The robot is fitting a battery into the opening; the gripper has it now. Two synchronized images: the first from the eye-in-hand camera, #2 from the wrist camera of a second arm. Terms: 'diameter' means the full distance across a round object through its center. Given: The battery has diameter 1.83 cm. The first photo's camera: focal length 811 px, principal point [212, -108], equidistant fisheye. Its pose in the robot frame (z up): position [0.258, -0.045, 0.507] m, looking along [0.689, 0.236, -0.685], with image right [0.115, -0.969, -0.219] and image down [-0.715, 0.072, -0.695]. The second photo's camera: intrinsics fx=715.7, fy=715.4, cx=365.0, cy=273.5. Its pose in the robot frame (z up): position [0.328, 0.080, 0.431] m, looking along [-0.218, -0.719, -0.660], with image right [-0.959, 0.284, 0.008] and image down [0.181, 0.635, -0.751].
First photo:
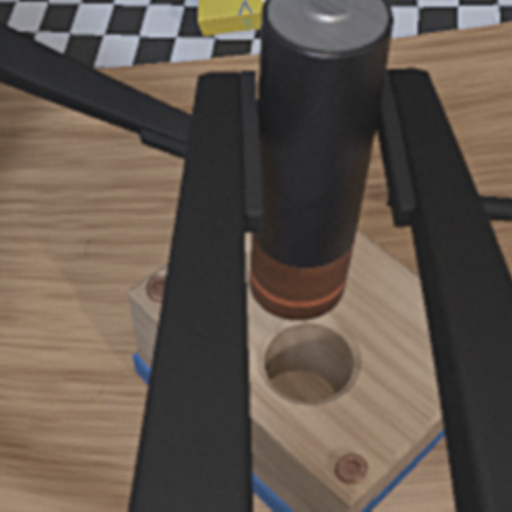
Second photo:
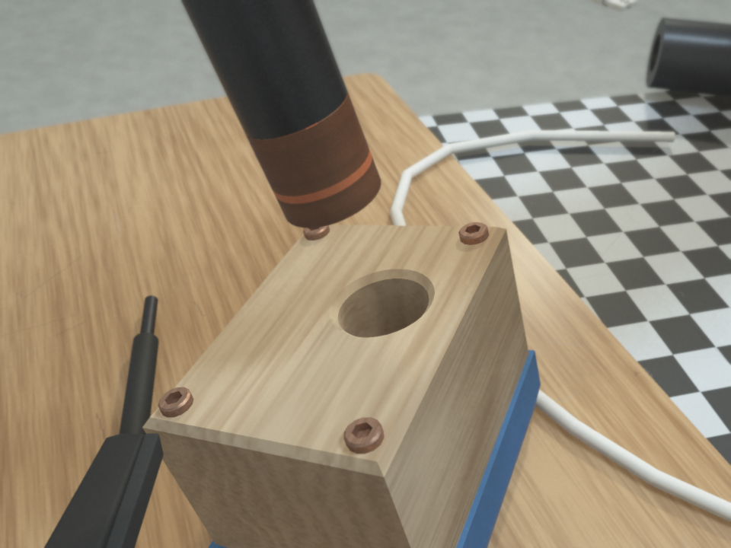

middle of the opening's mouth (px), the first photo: [309, 359]
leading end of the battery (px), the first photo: [297, 282]
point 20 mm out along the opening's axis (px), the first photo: [319, 318]
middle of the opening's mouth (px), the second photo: [381, 301]
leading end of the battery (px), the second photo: [333, 198]
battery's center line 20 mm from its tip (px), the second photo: [290, 97]
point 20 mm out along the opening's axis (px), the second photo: [355, 220]
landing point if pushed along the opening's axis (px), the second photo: [373, 320]
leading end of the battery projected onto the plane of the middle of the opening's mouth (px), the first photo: [286, 344]

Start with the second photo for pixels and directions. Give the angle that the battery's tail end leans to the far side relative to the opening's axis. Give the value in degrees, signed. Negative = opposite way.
-1

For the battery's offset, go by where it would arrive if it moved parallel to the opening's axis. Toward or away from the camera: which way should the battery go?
Away from the camera

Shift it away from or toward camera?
Away

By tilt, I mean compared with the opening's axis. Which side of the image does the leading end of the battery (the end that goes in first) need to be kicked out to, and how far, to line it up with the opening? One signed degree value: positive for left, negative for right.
4°

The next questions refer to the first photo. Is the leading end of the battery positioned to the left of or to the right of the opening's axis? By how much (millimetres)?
5.6 mm left

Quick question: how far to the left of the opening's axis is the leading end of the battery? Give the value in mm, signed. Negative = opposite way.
5.6

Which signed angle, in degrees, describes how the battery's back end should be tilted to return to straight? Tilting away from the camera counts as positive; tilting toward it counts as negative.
-4°

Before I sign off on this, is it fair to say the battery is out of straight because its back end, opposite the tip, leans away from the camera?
Yes
